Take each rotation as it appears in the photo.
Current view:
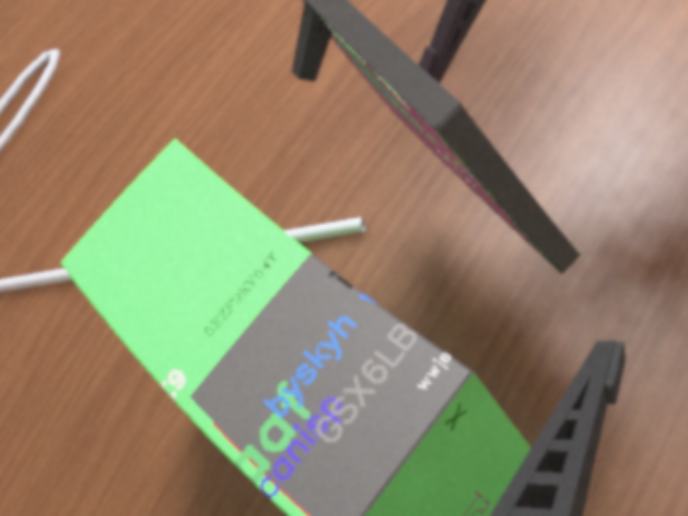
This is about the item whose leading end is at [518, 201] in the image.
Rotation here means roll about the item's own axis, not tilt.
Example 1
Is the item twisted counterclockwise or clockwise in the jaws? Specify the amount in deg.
Clockwise, 31 deg
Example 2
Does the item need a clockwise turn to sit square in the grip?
No
